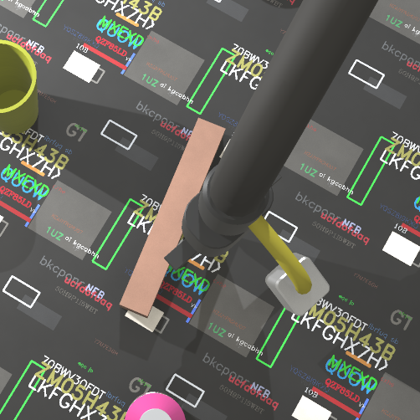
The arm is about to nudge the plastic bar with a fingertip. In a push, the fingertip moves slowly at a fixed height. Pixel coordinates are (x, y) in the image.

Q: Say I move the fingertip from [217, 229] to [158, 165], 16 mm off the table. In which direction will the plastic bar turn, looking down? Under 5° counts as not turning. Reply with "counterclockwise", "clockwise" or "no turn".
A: counterclockwise
